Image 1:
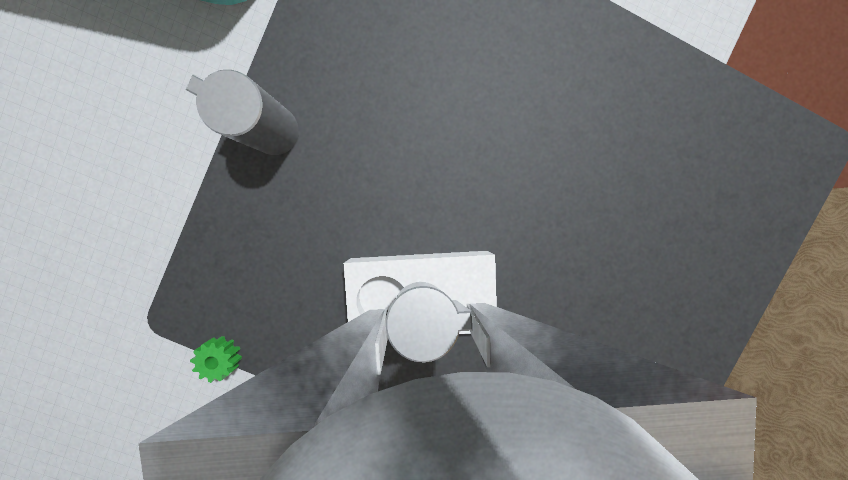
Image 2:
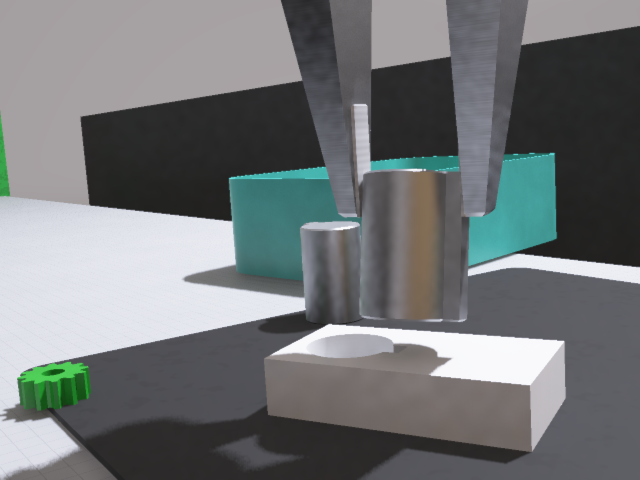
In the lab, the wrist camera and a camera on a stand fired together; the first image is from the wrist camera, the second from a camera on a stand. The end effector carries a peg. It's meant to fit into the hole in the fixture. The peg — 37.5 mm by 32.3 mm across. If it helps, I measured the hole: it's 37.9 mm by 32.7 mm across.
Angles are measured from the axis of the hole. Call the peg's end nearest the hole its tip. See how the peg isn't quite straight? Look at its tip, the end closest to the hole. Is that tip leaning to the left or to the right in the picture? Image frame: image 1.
Right
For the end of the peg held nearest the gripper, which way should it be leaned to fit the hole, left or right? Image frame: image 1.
right
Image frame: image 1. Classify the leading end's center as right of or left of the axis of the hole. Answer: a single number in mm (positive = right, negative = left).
+23.8
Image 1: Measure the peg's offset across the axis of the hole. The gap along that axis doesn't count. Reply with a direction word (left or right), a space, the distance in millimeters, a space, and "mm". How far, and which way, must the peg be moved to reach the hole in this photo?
left 23.8 mm
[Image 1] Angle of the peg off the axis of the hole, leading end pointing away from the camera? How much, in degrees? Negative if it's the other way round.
+10.3
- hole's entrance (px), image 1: x=382, y=301
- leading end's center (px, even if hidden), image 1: x=420, y=308
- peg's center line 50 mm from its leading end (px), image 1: x=423, y=323
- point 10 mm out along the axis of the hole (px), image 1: x=380, y=306
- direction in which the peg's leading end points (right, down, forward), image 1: [-0.03, 0.10, 0.99]
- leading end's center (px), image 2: x=404, y=317
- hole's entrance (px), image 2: x=349, y=345
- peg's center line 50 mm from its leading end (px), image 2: x=408, y=176
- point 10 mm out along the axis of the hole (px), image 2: x=348, y=319
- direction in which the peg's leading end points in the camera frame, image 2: [-0.03, 1.00, -0.02]
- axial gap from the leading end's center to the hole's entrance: 12.4 mm
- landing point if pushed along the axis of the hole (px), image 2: x=406, y=352
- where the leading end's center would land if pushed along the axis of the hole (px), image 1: x=420, y=302
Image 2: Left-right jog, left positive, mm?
20.5 mm
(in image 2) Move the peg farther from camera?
Yes
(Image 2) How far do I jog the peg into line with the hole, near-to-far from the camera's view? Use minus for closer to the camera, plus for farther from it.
+12.3 mm
